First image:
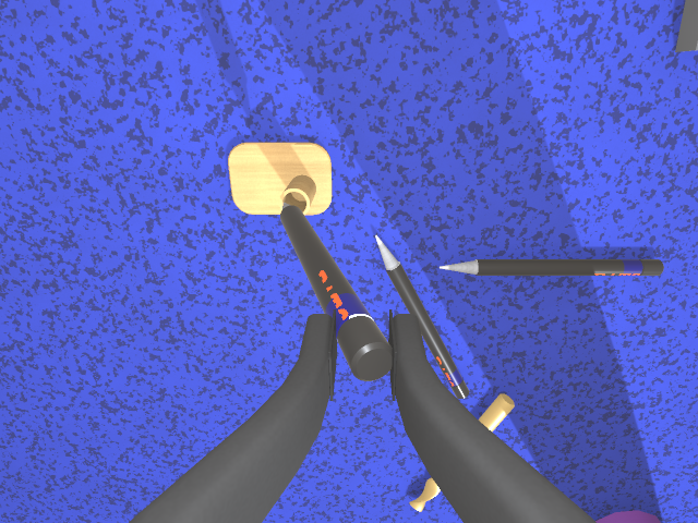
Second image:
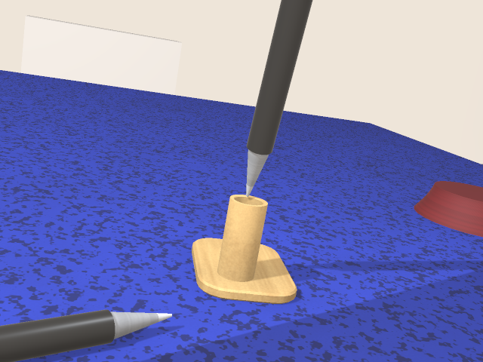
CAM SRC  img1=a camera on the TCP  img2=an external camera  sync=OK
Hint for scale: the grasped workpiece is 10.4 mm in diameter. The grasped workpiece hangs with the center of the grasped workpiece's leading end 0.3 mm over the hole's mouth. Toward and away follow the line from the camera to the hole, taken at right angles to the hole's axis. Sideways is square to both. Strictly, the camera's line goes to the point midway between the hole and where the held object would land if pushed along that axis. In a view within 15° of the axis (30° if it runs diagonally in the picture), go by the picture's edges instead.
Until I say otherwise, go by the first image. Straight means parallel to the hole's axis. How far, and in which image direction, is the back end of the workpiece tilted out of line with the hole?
15° to the right

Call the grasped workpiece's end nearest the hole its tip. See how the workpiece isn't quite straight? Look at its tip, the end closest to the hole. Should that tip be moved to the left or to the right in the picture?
Right
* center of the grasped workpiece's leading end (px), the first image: (284, 203)
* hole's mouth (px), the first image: (294, 203)
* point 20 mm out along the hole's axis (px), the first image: (288, 215)
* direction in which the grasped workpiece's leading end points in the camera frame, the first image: [-0.31, -0.39, 0.87]
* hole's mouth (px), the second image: (248, 200)
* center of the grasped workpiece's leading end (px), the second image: (247, 196)
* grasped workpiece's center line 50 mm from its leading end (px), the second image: (275, 84)
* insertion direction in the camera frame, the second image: [-0.17, 0.96, 0.23]
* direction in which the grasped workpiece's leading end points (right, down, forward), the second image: [-0.20, 0.83, 0.51]
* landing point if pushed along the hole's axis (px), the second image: (247, 196)
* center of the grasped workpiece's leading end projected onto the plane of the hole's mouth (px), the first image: (284, 203)

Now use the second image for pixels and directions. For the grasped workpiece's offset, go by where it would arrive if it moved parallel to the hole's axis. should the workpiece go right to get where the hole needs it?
yes
